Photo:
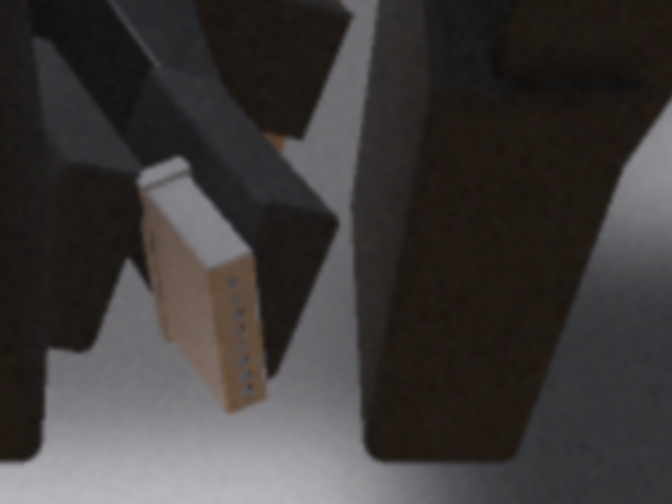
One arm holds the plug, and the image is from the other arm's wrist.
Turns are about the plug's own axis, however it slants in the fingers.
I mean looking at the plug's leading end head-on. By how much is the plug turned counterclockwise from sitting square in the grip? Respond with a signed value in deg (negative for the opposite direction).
31
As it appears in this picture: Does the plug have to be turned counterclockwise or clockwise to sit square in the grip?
clockwise
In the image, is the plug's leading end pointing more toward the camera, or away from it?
toward
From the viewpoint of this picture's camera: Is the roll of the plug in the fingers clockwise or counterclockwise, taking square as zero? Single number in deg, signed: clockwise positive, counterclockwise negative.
-31
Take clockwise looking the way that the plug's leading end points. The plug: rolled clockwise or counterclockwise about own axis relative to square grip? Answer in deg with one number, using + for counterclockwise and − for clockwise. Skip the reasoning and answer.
-31
